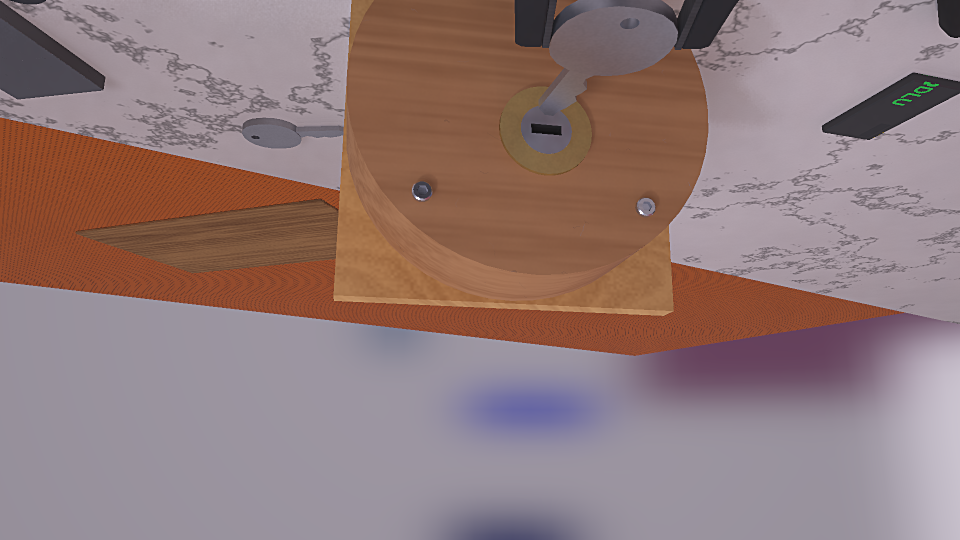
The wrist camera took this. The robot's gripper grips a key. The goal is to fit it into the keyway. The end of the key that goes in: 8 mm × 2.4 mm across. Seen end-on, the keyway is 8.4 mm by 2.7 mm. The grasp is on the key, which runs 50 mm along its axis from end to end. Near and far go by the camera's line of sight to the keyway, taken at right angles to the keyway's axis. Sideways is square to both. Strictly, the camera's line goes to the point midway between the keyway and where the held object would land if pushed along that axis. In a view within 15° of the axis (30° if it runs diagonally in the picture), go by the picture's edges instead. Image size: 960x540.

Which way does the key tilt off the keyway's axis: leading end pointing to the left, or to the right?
left

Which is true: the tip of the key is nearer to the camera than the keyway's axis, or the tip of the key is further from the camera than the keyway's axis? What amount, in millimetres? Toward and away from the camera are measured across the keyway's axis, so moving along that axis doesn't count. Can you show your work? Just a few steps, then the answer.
Leading end at (548, 111), keyway at (546, 129)
Gap along the axis ≈ 3.3 mm
Pushed straight in, it lands at (545, 116)
Its miss has a component of 10.4 px further from the camera
Scale that way ≈ 3.33 px/mm
Offset = 10.4 / 3.33 = 3.1 mm
So: 3.1 mm further

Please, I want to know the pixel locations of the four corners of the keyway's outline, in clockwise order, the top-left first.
(531, 123), (561, 126), (561, 135), (531, 132)

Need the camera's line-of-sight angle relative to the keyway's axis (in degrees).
29

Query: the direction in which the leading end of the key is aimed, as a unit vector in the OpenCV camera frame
[-0.29, 0.24, 0.93]

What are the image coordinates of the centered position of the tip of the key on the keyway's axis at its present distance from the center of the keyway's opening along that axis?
(549, 124)
